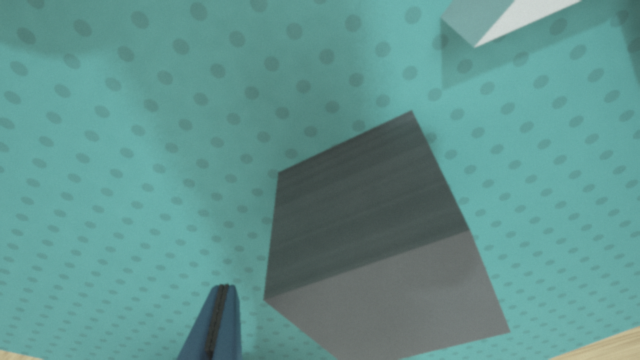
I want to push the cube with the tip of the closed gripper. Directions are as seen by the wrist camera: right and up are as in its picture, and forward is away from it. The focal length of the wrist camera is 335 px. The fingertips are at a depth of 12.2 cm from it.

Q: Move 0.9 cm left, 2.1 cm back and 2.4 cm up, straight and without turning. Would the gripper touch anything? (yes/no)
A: no

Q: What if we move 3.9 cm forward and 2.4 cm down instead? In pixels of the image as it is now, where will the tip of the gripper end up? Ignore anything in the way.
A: [249, 313]

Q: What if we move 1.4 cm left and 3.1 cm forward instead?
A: [215, 269]
